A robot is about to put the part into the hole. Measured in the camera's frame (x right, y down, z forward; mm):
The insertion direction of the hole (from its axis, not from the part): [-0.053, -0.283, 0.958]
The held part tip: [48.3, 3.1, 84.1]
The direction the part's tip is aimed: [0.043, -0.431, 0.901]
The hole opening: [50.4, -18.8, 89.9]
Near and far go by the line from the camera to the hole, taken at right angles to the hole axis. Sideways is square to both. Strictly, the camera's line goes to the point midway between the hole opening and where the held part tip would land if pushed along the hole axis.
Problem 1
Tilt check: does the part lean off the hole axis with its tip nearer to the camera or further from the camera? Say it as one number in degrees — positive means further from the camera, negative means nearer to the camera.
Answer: 2
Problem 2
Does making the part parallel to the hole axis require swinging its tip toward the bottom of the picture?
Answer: yes
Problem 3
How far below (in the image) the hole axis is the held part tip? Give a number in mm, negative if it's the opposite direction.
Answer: 19.3
